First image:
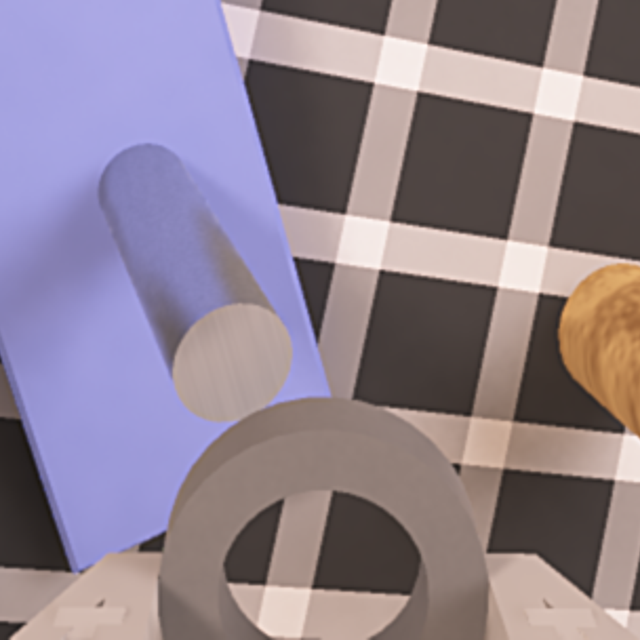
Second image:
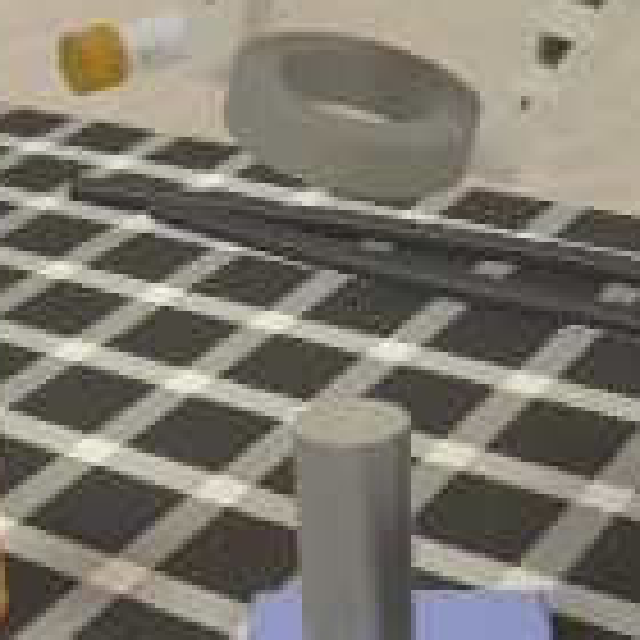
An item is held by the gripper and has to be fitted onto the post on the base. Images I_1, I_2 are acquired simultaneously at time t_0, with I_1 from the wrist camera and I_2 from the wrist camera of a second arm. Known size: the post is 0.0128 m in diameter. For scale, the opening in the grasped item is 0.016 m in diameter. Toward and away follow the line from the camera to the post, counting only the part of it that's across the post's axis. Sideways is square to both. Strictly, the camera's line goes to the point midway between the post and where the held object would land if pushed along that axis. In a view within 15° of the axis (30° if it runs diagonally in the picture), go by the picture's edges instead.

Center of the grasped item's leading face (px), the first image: (322, 551)
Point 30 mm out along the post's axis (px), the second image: (339, 146)

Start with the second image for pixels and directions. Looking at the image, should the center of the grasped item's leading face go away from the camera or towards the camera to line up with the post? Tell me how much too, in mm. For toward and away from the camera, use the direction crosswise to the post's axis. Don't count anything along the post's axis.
Away, 1 mm

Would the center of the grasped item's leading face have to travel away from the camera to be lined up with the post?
Yes

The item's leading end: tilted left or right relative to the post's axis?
Left

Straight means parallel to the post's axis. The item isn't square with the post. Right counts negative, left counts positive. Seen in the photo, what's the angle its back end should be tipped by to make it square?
15°

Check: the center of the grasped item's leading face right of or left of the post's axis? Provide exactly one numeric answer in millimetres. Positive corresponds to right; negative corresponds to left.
+1
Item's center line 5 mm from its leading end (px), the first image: (323, 589)

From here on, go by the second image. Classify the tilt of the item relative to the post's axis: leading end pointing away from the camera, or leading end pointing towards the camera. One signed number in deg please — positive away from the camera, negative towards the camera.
+11

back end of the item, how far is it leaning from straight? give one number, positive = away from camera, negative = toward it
-11°
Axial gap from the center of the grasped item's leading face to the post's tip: 31 mm
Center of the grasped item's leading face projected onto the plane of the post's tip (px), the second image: (356, 423)
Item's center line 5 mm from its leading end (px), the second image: (357, 92)
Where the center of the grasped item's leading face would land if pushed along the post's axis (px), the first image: (225, 359)
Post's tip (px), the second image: (350, 420)
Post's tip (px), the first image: (233, 363)
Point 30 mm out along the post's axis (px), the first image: (328, 548)
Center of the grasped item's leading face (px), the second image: (345, 139)
